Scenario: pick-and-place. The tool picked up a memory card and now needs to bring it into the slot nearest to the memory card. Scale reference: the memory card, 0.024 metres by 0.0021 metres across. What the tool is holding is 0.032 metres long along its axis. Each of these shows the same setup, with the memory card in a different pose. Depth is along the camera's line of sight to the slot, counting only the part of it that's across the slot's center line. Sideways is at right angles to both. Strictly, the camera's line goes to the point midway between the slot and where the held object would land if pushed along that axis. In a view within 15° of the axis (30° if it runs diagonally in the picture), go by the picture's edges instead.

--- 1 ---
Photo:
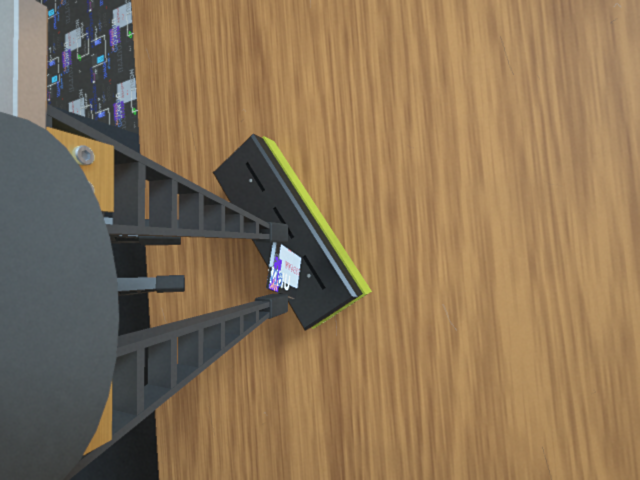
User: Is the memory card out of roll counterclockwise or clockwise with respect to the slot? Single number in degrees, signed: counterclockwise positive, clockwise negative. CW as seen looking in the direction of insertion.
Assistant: -34.2
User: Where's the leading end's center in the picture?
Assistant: [296, 278]

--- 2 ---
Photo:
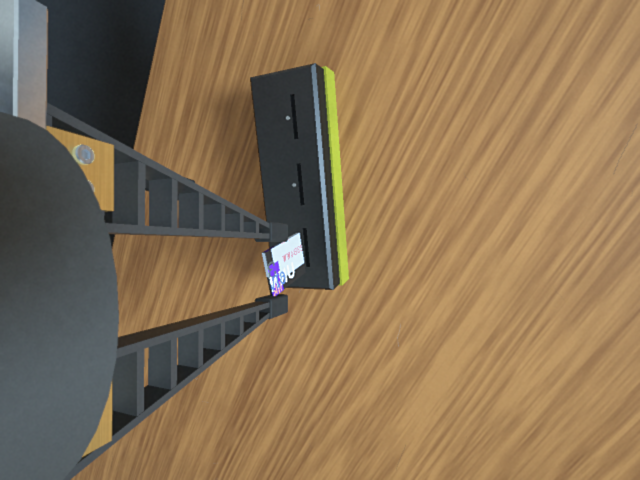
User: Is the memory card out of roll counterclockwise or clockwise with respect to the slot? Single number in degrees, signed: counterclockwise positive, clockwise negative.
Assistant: 0.0
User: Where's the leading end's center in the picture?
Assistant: [301, 252]

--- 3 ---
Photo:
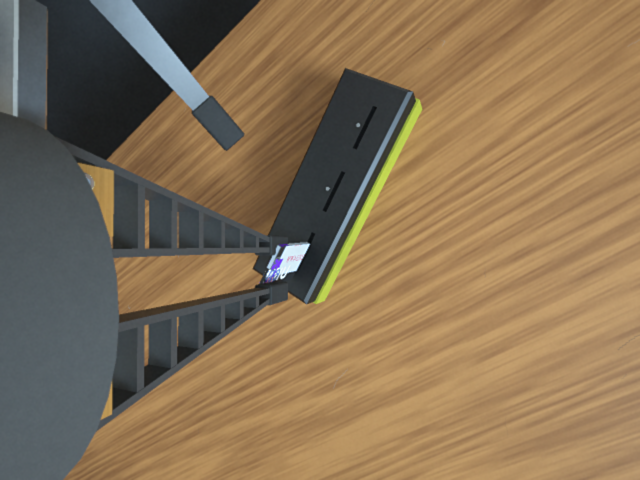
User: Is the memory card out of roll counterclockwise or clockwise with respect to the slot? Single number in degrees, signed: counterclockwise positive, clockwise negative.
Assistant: -2.4
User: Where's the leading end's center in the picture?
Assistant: [299, 260]

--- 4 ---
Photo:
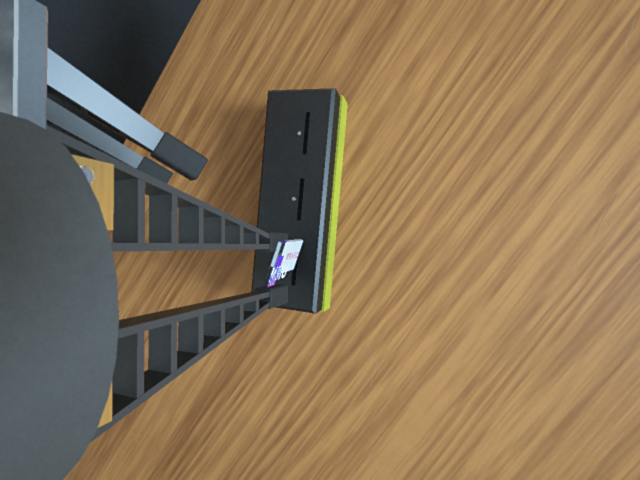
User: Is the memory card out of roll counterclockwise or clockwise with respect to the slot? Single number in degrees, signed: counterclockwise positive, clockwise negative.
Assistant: -15.2
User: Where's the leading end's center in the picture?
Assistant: [295, 259]

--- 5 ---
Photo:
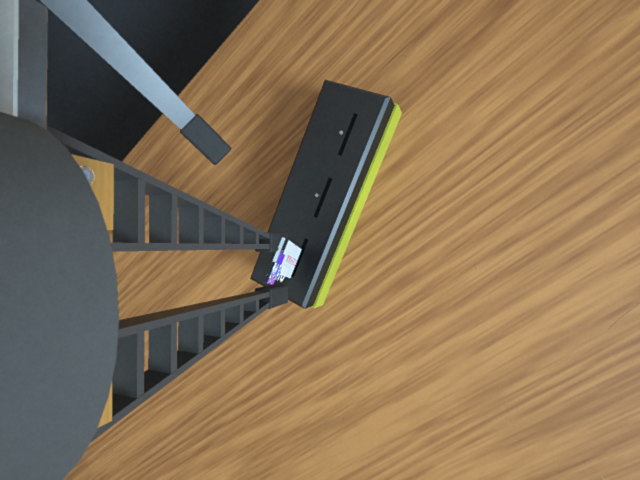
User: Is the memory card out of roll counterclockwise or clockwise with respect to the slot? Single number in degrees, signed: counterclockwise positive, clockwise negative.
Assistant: 5.1
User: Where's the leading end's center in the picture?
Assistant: [292, 268]

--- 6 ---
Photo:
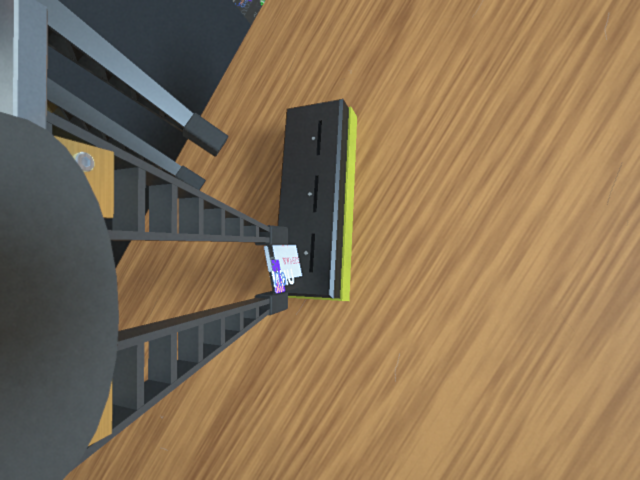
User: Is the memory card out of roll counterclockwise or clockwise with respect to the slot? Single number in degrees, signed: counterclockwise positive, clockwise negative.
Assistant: 12.3
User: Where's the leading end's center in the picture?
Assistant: [298, 266]

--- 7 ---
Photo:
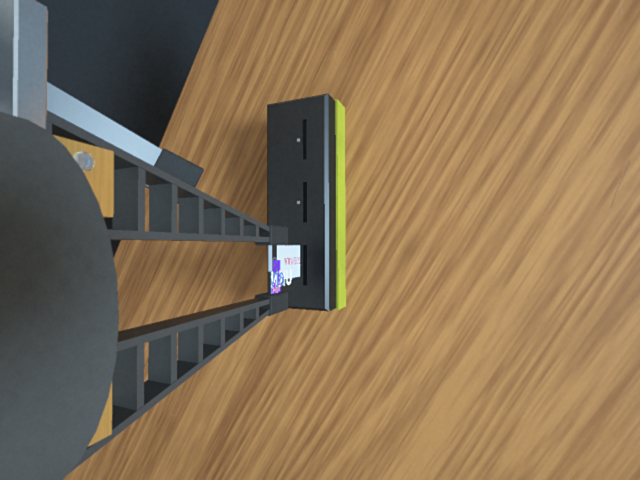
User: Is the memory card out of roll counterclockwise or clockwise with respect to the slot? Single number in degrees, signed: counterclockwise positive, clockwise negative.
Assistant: 0.0
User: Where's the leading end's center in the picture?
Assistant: [298, 266]

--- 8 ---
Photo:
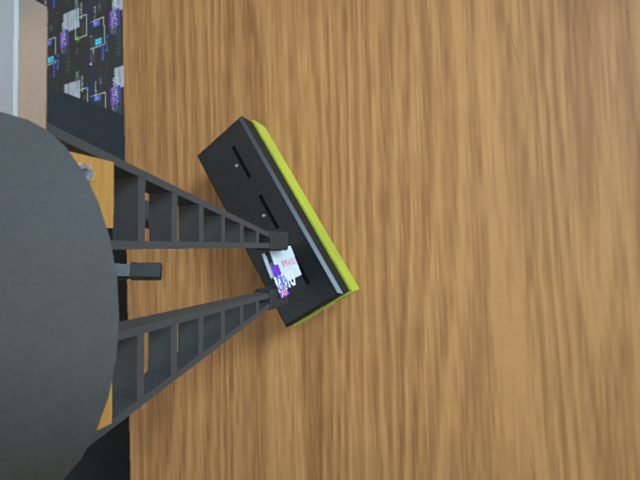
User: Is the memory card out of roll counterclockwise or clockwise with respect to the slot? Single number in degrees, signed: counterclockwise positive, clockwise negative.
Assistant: -11.8
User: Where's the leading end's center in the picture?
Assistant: [296, 265]
